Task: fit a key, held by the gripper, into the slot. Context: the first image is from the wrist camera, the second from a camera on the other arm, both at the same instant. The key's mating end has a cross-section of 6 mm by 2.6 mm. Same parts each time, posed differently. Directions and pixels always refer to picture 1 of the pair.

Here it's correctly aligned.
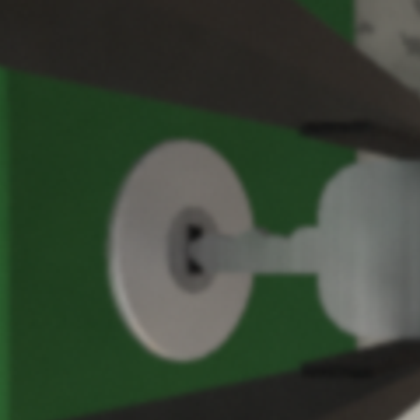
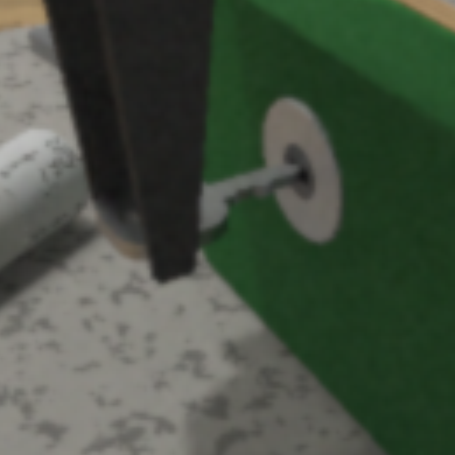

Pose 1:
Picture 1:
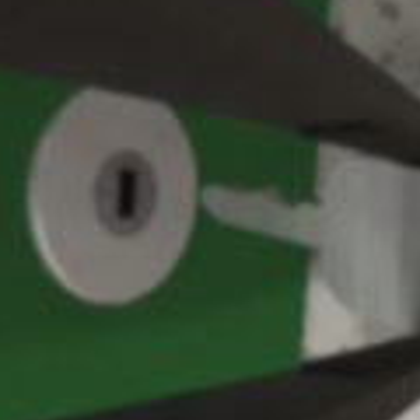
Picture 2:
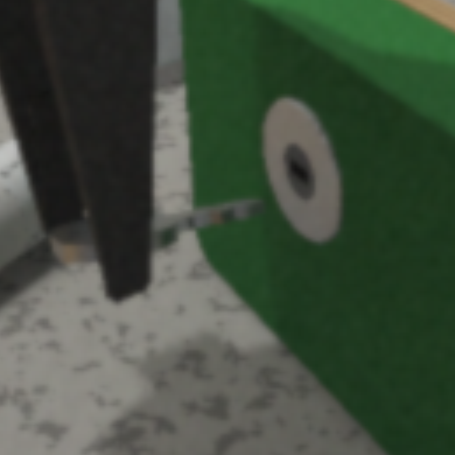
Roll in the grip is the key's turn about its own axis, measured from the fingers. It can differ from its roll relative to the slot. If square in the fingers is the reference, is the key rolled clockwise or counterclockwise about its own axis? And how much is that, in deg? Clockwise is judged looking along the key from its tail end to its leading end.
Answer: counterclockwise, 20°
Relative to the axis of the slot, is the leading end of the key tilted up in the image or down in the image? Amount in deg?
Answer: up, 9°
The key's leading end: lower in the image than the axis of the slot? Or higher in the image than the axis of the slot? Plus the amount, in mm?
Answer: higher, 1.1 mm
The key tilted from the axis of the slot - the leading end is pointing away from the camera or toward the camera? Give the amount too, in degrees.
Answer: away, 2°
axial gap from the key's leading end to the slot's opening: 9.2 mm
